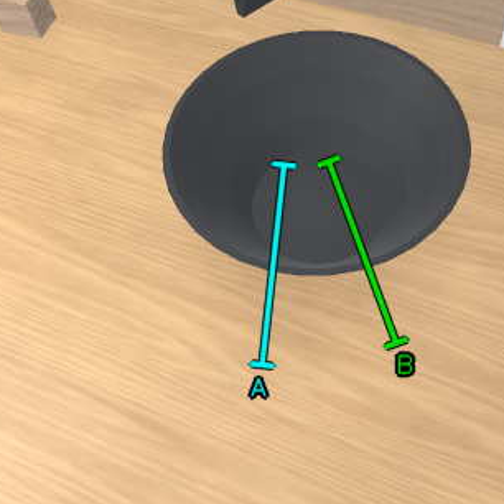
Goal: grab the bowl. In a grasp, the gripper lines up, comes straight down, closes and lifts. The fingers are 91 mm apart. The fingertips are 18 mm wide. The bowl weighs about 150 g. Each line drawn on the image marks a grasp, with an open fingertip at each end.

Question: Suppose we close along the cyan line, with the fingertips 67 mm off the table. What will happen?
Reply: The fingers miss it, and close on air.
